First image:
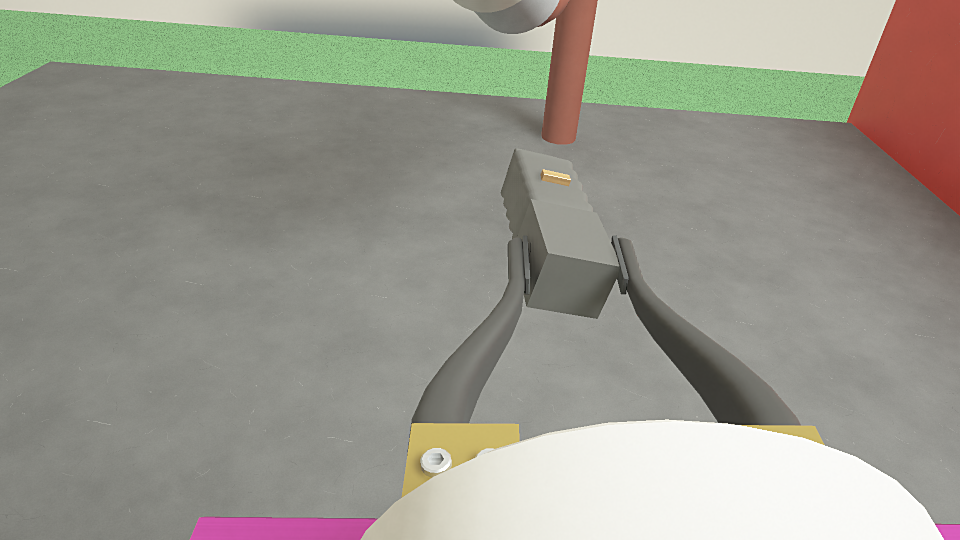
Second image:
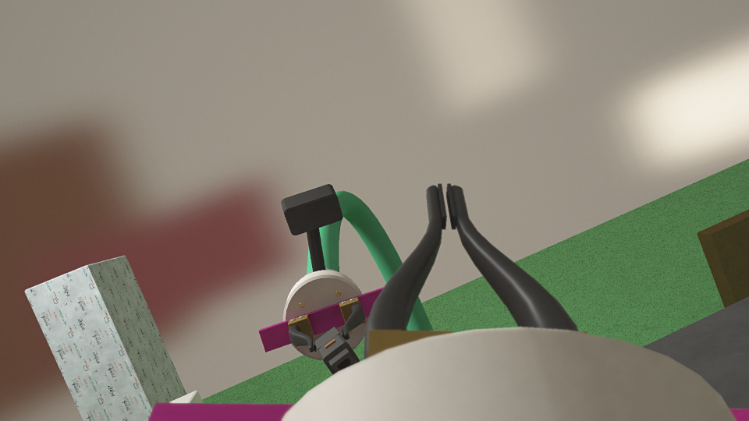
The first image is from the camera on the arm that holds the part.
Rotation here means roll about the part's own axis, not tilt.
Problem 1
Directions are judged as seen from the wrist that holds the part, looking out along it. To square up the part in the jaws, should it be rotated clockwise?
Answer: No
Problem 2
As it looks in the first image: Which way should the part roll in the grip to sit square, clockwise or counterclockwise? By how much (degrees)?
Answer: 17° counterclockwise
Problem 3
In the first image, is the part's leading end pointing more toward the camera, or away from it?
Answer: Away
